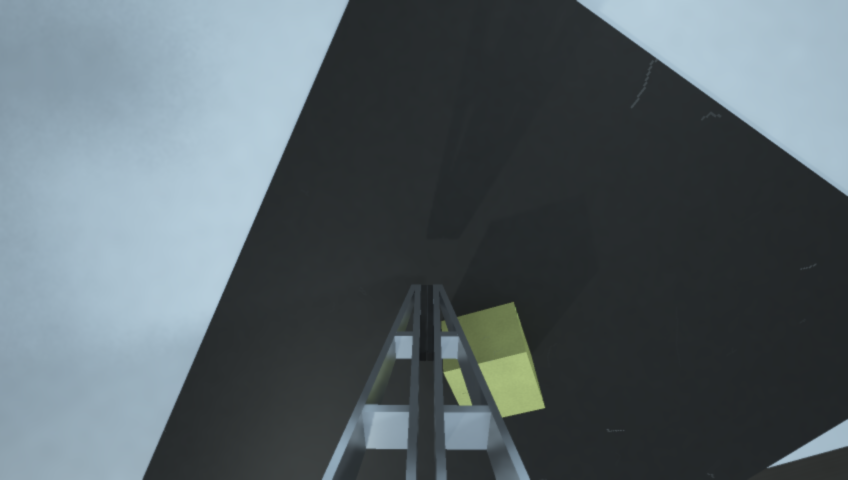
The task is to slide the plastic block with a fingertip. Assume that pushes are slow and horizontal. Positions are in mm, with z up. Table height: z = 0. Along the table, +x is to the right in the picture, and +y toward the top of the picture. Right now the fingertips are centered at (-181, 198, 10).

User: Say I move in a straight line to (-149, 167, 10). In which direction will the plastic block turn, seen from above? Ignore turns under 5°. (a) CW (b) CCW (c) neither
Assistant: a

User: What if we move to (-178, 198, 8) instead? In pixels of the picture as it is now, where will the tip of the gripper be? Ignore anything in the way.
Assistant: (433, 286)

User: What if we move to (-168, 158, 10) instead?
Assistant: (459, 369)
